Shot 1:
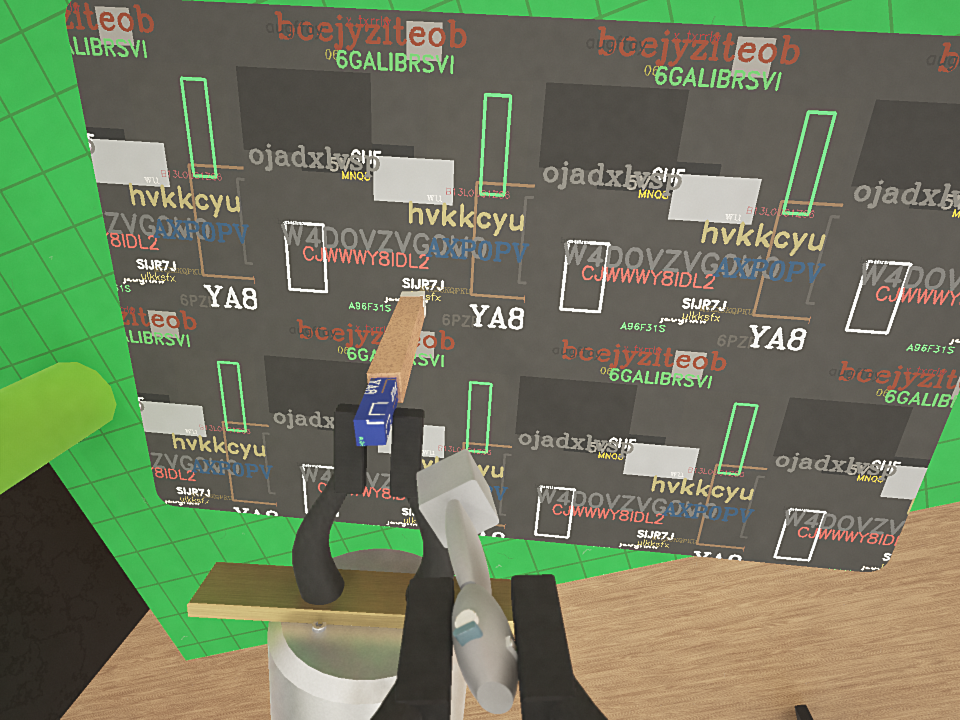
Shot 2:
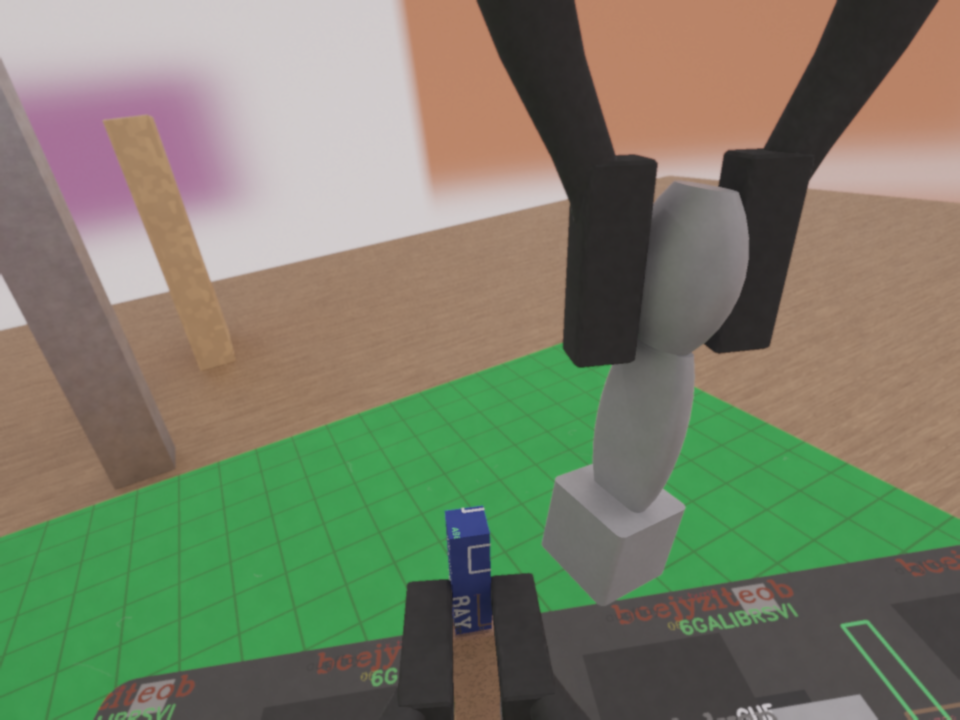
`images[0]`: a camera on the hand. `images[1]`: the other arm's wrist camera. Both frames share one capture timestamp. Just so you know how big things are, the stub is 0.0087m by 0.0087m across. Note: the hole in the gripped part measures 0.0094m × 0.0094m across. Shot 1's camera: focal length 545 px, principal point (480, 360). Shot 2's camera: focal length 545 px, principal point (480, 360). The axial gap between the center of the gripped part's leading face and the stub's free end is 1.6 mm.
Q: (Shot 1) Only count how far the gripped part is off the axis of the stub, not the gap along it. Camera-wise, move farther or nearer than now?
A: Nearer
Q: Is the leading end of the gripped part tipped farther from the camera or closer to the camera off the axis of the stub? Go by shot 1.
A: farther
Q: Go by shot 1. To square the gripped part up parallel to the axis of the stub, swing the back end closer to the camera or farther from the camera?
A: farther
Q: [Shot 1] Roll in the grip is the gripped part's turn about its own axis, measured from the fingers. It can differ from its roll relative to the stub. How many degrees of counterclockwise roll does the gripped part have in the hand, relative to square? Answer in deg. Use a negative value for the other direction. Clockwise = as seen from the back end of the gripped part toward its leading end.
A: +24
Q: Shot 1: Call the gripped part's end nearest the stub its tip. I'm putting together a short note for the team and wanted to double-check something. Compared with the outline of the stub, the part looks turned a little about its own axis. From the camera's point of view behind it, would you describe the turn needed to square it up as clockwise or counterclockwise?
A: Clockwise
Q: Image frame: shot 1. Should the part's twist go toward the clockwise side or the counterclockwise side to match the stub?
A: clockwise
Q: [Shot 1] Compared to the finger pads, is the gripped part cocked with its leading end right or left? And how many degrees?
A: left, 8°
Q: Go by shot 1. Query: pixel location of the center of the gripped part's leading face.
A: (453, 481)
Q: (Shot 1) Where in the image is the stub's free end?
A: (369, 432)
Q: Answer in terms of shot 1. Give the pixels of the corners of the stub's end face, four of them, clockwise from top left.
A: (353, 420), (383, 419), (386, 445), (356, 445)
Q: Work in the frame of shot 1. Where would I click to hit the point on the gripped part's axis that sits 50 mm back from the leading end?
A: (478, 611)
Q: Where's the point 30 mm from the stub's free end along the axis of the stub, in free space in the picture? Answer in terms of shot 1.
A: (349, 494)
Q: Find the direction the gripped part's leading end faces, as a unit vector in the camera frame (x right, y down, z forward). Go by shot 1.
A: [-0.16, -0.37, 0.92]
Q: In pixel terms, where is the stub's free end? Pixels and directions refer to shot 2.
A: (466, 521)
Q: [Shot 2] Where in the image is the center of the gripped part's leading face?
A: (600, 558)
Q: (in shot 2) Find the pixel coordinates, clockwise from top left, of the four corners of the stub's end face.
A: (444, 510), (483, 505), (490, 533), (449, 539)
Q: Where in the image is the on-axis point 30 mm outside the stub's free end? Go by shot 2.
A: (461, 403)
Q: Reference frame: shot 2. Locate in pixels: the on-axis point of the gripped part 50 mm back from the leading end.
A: (667, 320)
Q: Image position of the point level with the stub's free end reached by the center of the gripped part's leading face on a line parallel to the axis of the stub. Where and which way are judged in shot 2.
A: (600, 564)
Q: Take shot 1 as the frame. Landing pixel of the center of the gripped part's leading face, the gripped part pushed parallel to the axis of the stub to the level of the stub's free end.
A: (453, 478)
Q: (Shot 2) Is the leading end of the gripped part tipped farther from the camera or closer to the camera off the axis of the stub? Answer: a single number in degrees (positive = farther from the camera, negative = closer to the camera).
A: -2
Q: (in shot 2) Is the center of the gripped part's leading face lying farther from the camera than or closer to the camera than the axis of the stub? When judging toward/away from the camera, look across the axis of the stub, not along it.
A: closer
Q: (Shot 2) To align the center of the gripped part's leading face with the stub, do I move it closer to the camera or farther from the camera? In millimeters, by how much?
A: farther, 10 mm
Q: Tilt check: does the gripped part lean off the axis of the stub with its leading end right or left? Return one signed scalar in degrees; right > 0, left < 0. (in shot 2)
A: -8
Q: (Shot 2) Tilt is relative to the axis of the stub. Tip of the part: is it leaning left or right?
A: Left.
